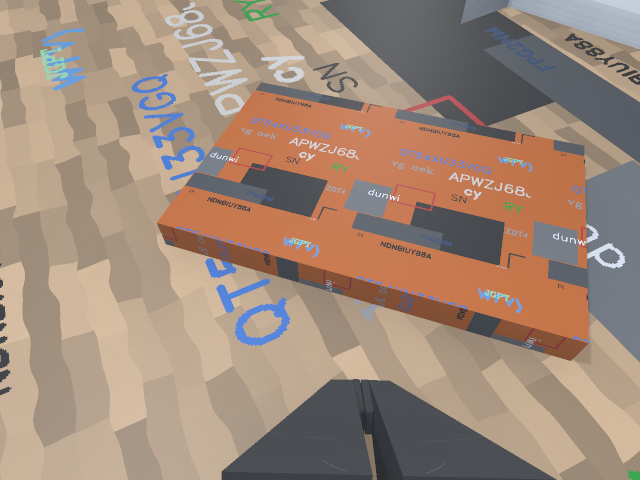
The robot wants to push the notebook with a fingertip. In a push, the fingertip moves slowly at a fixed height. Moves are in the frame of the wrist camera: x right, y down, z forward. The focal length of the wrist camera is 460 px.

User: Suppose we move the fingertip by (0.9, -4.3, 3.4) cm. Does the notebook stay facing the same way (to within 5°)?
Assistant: Yes
